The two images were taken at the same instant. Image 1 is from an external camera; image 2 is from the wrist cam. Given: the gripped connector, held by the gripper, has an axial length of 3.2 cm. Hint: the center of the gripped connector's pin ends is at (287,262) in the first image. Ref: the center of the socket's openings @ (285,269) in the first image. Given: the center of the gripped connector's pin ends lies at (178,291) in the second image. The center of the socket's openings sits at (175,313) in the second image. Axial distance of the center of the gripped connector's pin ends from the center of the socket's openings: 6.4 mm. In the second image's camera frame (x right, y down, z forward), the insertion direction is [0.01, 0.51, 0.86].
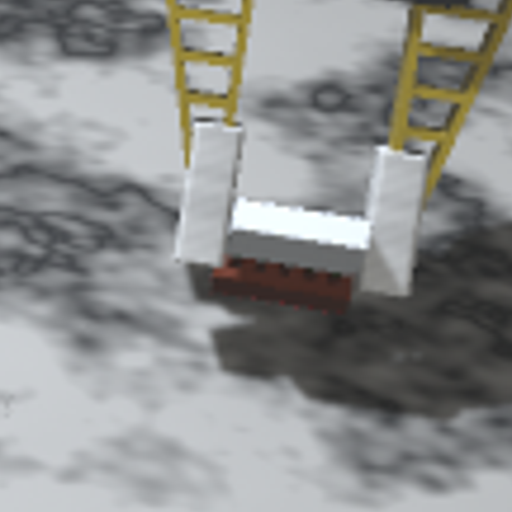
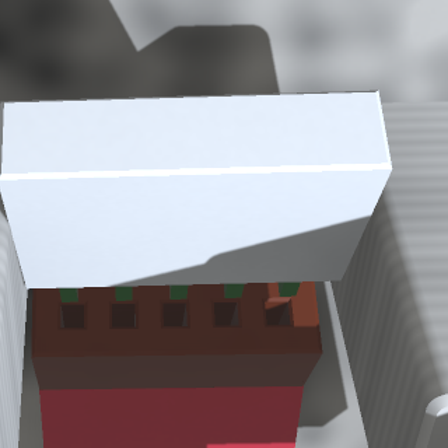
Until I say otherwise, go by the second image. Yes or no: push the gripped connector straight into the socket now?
Yes. It's lined up and straight, so guide it straight in.
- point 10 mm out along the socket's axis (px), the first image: (288,257)
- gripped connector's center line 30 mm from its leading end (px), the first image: (301,226)
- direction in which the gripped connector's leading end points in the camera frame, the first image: [0.03, 0.31, 0.95]
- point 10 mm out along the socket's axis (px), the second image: (180,279)
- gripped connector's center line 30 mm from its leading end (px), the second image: (190,144)
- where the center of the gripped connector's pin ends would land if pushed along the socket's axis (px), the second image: (175,312)
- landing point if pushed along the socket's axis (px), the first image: (285,270)
